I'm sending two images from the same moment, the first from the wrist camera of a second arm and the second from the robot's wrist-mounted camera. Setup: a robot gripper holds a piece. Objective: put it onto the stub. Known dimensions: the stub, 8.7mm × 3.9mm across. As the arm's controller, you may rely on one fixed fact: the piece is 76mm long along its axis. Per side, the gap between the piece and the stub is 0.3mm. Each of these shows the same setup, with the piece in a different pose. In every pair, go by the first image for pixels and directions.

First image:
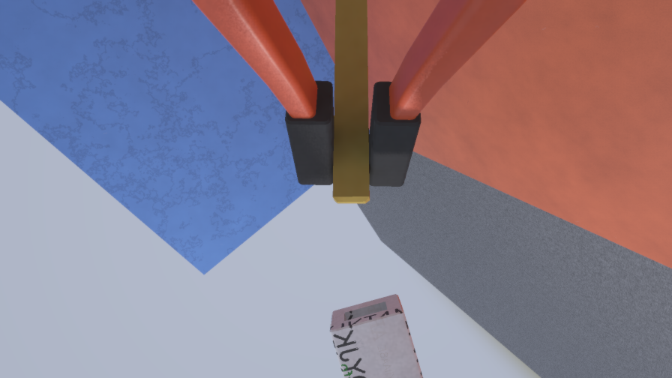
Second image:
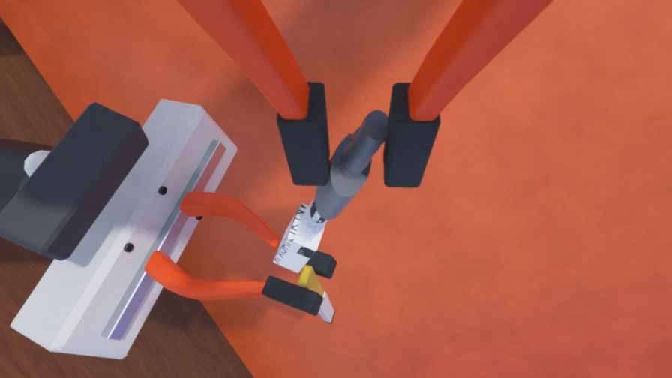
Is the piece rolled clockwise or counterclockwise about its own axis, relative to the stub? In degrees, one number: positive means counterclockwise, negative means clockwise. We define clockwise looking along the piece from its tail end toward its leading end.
-1
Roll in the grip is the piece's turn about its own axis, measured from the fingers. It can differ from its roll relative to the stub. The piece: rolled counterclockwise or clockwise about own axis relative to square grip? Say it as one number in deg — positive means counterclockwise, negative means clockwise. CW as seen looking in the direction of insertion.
-14
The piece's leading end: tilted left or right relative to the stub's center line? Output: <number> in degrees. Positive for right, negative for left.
-16
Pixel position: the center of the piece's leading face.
(365, 311)
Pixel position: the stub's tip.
(351, 202)
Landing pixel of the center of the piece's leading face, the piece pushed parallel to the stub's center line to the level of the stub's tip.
(364, 199)

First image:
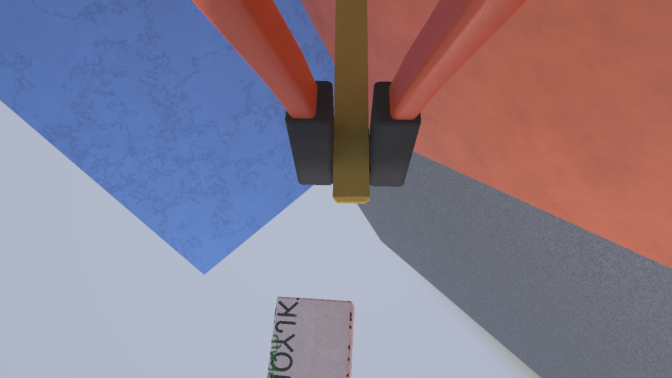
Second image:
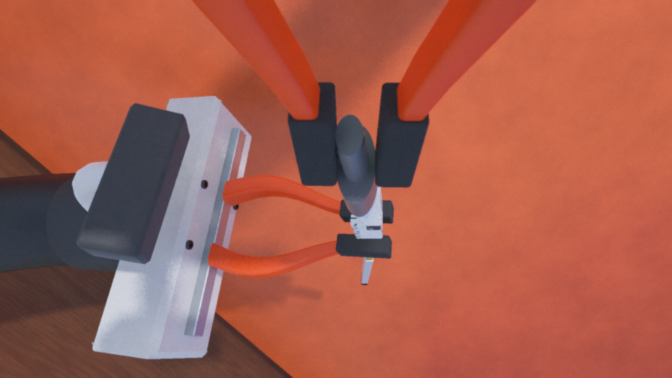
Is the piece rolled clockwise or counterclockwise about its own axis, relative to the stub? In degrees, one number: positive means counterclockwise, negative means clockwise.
0
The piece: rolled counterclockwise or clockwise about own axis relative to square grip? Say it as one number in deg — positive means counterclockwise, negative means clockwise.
0
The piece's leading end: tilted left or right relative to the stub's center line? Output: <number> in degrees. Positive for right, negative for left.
3
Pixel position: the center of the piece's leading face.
(317, 301)
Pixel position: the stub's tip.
(351, 202)
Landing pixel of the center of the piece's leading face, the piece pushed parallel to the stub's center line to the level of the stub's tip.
(319, 198)

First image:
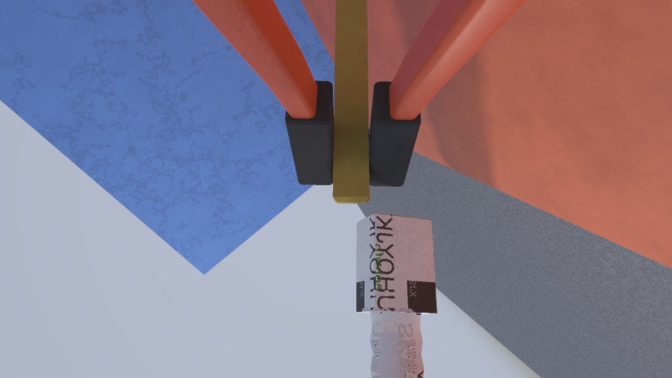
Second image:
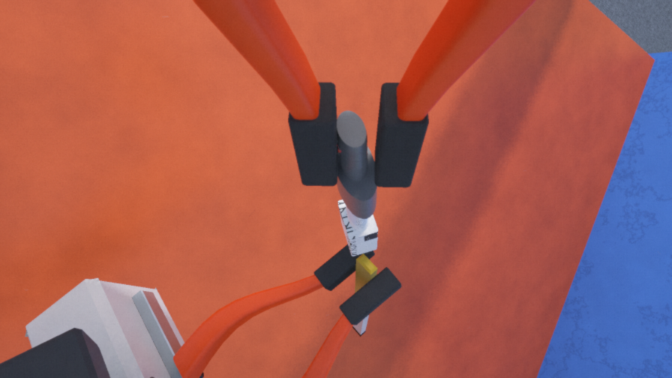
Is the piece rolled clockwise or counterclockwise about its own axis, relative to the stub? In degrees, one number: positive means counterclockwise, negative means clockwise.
-26
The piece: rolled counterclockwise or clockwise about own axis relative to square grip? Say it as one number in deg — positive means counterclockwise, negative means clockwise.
18
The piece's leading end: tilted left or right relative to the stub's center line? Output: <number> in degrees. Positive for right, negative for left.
0
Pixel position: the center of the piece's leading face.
(393, 221)
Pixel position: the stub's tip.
(351, 202)
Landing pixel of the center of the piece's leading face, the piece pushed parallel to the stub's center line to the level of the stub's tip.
(392, 206)

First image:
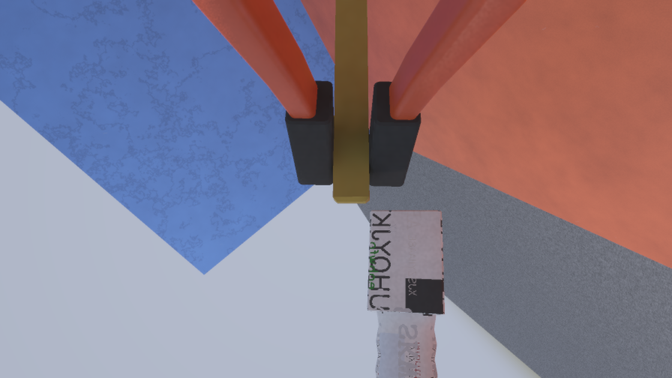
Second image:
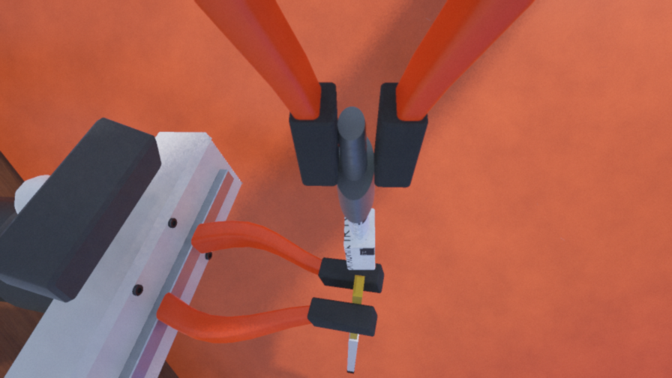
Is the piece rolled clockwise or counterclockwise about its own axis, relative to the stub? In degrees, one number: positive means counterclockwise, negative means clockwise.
6
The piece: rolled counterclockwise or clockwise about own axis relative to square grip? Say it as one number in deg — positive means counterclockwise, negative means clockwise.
0
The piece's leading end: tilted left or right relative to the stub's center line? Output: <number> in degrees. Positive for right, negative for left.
2
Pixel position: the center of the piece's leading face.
(406, 216)
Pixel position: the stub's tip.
(351, 202)
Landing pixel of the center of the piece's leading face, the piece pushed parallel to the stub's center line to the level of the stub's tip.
(405, 201)

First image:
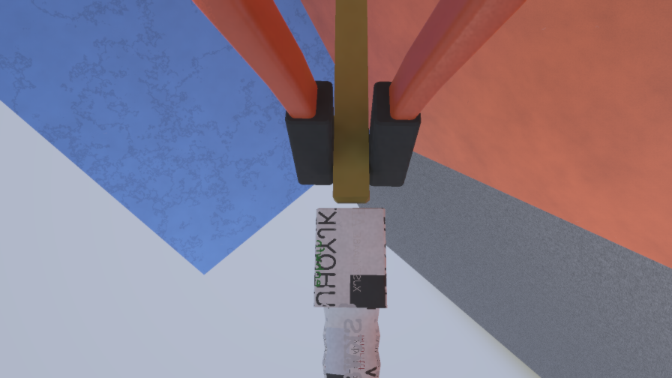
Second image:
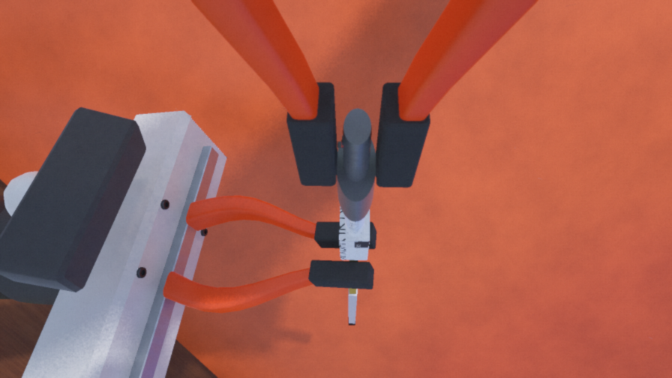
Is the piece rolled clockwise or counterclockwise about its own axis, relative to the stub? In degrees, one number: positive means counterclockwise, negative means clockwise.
0
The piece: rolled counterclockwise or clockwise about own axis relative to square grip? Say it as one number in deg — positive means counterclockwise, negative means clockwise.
0
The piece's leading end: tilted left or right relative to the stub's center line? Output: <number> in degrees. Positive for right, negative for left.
0
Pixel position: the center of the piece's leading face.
(351, 212)
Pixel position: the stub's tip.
(351, 202)
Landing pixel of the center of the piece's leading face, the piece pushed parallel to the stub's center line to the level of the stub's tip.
(351, 202)
